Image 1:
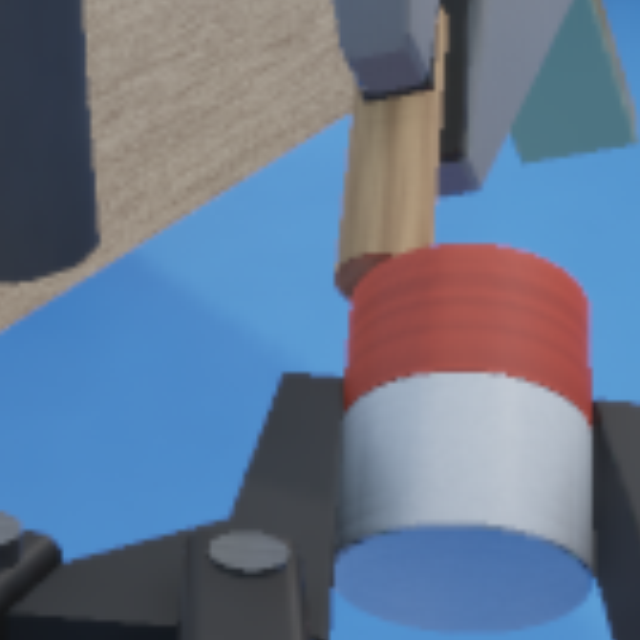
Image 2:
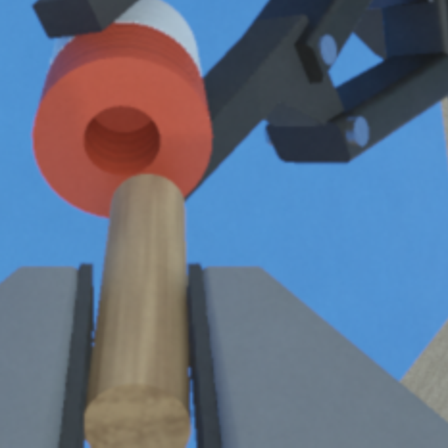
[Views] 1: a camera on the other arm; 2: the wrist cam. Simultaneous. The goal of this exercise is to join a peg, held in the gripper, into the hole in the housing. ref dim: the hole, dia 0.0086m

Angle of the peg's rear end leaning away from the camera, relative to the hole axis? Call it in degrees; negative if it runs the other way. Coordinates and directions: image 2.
0
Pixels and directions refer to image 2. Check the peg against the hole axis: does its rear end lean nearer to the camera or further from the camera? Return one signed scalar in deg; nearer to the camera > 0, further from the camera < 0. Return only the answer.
0
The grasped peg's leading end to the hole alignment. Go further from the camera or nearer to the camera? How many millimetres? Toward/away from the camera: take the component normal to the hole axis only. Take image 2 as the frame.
nearer, 6.8 mm
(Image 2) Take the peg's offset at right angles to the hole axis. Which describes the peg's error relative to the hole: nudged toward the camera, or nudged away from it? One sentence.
It's nudged away from the camera.
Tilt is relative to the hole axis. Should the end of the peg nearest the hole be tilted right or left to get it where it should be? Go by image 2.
left
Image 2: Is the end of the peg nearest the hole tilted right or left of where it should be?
right
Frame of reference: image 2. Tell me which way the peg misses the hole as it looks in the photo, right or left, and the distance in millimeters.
Right, 2.9 millimeters
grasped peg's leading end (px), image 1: (382, 283)
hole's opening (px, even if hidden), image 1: (469, 313)
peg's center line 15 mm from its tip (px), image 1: (393, 148)
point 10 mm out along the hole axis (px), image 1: (472, 217)
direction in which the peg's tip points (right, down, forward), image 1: [-0.07, 0.83, -0.55]
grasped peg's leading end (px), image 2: (147, 206)
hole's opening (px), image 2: (122, 141)
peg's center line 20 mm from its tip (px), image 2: (141, 330)
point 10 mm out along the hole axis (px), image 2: (119, 187)
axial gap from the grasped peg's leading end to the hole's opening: 2.4 mm
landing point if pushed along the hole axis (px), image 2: (147, 195)
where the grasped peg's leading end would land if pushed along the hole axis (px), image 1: (380, 306)
